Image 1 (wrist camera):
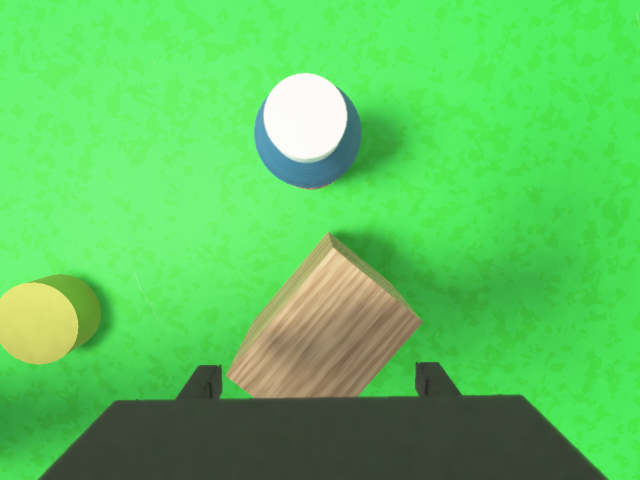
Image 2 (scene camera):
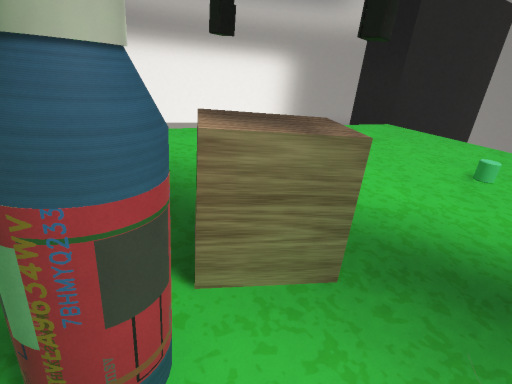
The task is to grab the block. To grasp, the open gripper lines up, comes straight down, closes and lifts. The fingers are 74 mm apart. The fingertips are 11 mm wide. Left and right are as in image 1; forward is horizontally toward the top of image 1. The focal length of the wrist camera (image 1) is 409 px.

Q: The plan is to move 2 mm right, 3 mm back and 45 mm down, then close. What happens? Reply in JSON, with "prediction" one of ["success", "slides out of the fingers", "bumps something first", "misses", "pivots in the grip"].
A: {"prediction": "bumps something first"}
